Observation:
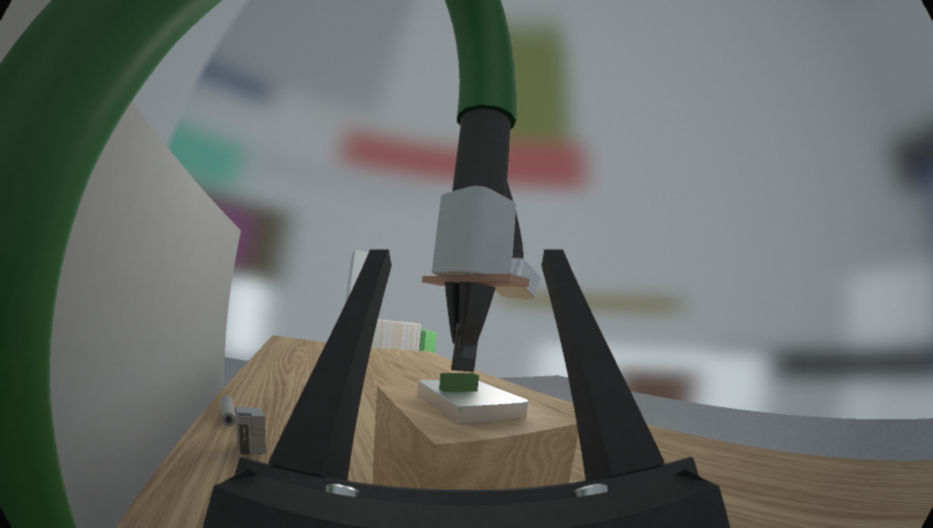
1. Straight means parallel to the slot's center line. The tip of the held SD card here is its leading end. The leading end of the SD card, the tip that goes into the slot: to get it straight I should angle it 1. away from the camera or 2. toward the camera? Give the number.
1
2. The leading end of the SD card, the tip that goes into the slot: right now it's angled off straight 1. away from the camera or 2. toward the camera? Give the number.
2
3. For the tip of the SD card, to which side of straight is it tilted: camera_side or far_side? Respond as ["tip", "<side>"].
["tip", "camera_side"]
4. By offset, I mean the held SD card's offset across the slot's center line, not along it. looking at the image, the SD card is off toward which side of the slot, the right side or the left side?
the right side
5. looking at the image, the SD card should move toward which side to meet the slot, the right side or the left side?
the left side
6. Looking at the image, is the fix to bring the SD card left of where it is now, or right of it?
The fix is to bring it left.
